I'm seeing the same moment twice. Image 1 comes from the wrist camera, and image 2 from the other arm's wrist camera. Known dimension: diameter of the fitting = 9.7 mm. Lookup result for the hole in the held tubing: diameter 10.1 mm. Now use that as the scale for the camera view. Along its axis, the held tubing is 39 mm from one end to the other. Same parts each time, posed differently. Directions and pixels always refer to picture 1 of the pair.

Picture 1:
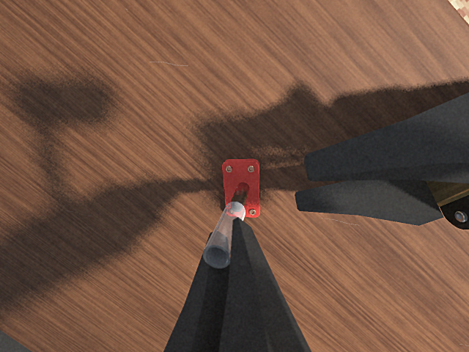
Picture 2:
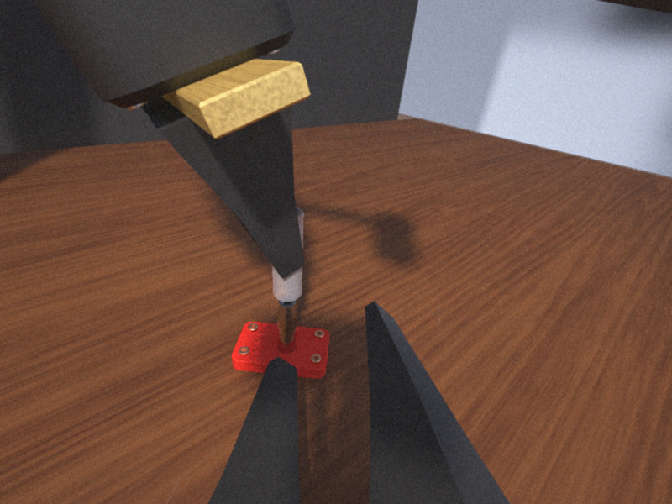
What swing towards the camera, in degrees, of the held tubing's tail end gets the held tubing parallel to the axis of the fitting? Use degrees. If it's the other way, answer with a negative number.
2
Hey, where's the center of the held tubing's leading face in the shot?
[235, 210]
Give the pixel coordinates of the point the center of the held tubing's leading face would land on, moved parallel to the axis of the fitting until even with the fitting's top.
[236, 206]

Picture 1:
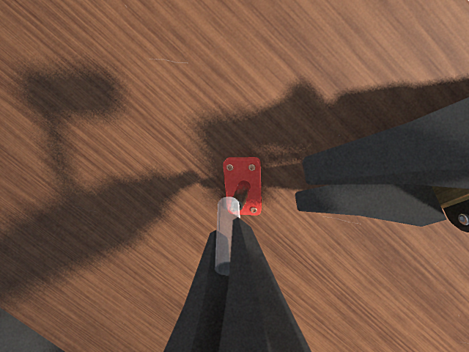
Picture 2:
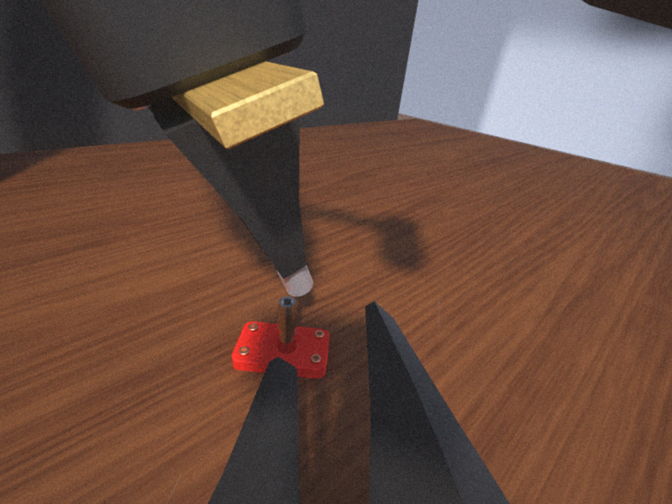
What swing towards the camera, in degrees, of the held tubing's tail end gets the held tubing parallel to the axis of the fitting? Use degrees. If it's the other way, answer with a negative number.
11
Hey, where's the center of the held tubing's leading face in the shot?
[228, 204]
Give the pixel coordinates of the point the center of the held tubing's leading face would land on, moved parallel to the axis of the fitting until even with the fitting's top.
[230, 198]

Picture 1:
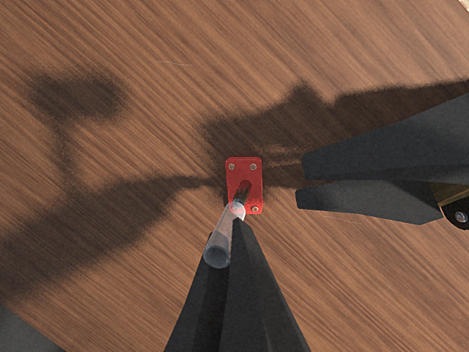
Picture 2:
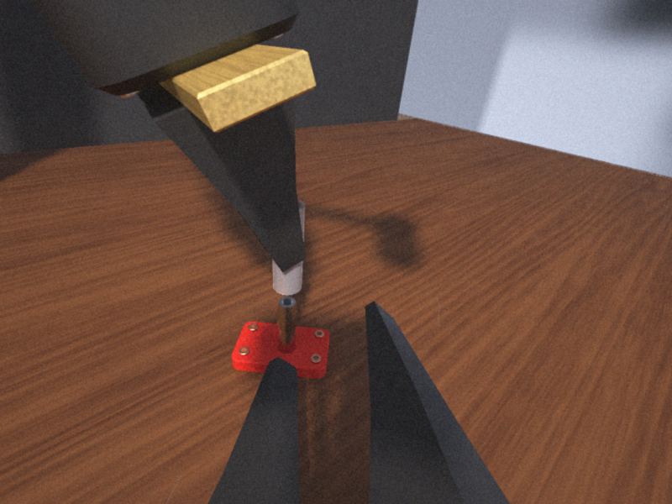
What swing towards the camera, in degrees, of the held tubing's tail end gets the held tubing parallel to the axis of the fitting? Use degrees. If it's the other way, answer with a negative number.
0
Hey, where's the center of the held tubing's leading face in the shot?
[235, 210]
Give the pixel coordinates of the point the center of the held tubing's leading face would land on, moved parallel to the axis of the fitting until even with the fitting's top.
[238, 203]
